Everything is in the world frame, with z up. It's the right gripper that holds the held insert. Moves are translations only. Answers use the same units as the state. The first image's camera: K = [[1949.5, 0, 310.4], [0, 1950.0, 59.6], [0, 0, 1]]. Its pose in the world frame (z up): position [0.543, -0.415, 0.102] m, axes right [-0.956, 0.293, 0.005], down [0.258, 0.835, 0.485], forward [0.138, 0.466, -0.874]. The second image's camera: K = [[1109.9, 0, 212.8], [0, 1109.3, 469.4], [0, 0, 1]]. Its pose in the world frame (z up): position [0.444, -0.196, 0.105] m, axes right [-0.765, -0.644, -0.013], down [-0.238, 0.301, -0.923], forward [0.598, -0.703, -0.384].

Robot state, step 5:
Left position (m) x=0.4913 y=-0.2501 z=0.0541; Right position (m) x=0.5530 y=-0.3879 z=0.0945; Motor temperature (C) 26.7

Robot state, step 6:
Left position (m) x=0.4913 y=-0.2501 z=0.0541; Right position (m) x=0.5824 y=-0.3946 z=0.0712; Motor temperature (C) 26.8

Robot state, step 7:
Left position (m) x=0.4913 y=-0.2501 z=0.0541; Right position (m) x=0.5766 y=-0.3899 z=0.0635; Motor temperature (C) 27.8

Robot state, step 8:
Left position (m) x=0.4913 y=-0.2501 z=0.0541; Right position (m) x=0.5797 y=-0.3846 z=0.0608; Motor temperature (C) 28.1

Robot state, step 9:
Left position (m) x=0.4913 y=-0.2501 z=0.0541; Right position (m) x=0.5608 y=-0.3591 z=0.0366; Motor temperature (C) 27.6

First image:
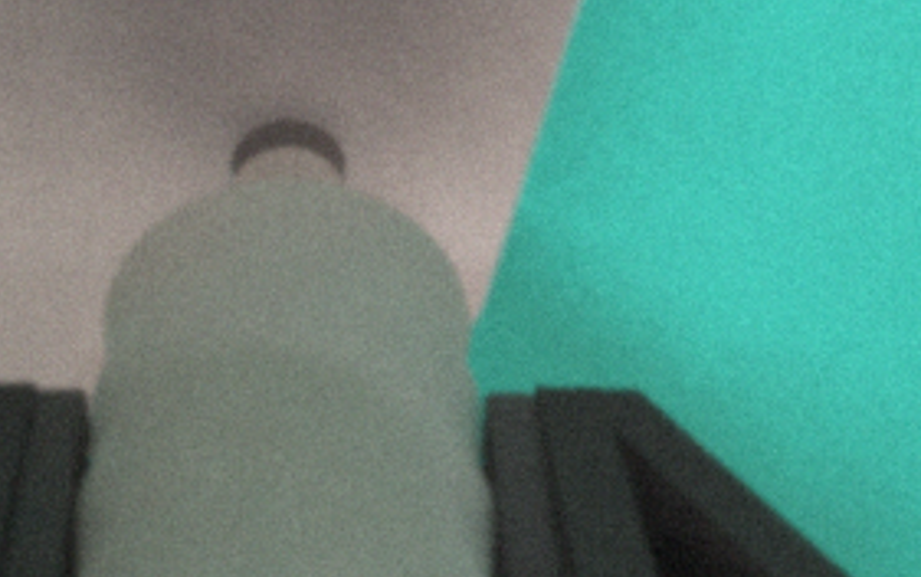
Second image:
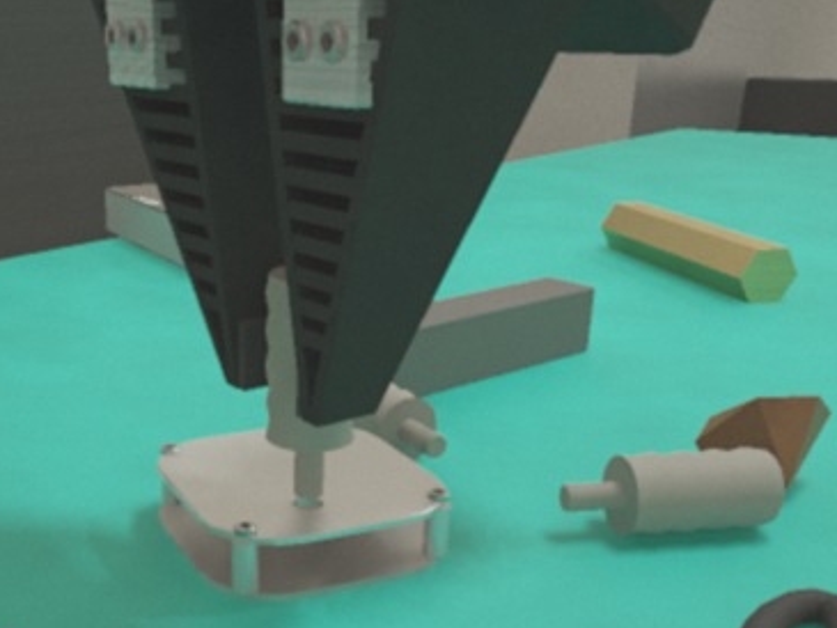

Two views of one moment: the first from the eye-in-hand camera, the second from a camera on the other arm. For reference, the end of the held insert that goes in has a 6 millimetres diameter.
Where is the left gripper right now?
x=0.4913 y=-0.2501 z=0.0541

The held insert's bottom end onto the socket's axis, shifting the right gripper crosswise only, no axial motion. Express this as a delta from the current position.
x=0.0000 y=0.0000 z=0.0000

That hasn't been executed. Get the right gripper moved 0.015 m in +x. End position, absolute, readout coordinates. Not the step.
x=0.5758 y=-0.3591 z=0.0366
